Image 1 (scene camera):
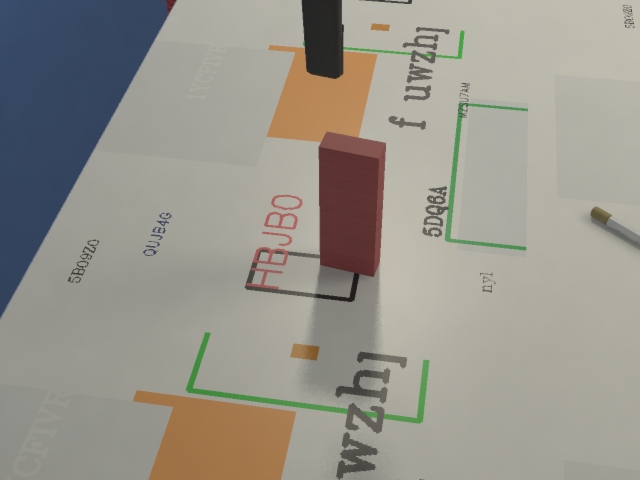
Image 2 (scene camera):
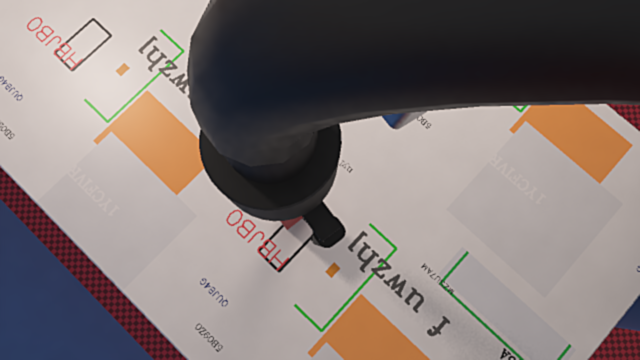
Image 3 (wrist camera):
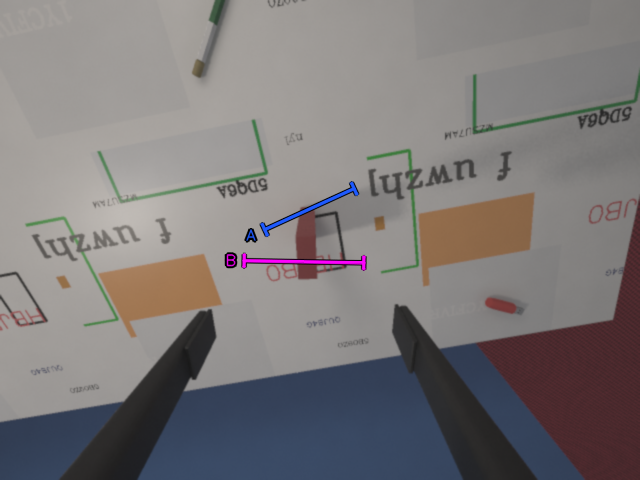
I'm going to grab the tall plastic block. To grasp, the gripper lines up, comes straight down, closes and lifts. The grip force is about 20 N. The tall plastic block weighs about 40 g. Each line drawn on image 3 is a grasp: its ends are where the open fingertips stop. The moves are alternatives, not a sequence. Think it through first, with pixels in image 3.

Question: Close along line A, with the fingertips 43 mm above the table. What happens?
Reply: Open fingertips: [264, 229] and [354, 188]
Way in: clear.
The fingers overlap it by 48 mm from their tips.
They only catch its edge, so the first finger pushes it aside.
Answer: A finger catches its edge, and pushes it aside.

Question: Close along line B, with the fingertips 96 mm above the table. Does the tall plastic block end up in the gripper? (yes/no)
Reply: Open fingertips: [244, 260] and [363, 262]
Way in: clear.
Between the pads: nothing. They close 5 mm short of it.
Answer: no
